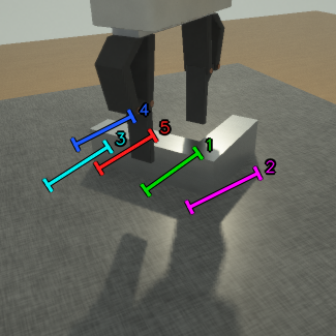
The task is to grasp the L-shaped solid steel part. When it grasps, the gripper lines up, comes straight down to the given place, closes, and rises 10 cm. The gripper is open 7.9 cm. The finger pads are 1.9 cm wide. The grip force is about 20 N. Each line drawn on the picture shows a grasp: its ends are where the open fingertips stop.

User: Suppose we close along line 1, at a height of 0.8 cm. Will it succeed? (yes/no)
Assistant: yes
